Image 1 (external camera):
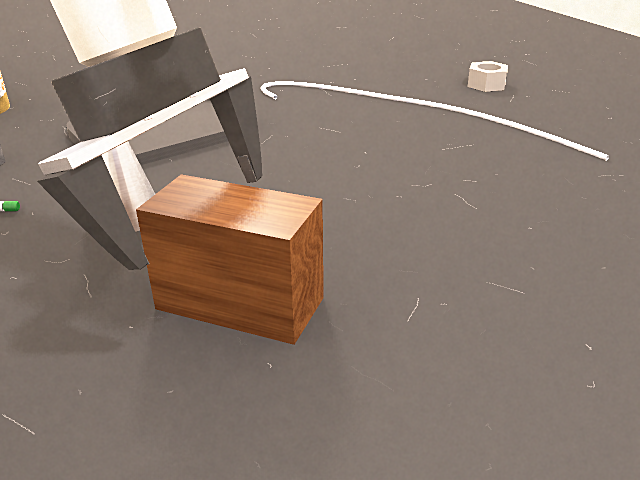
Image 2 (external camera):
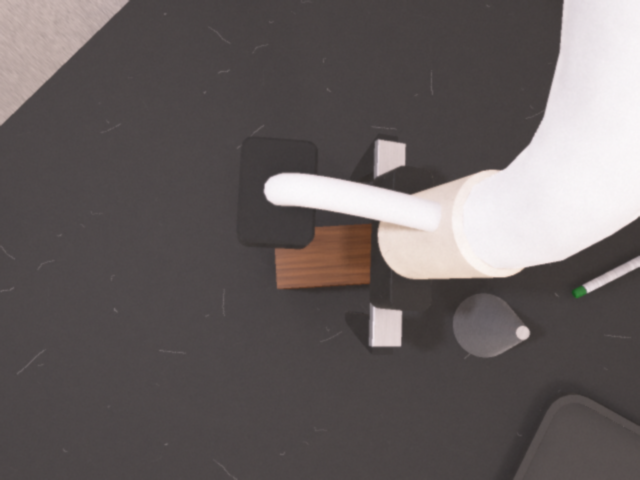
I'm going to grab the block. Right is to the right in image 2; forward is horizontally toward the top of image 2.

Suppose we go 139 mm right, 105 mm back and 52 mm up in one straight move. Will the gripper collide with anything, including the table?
No
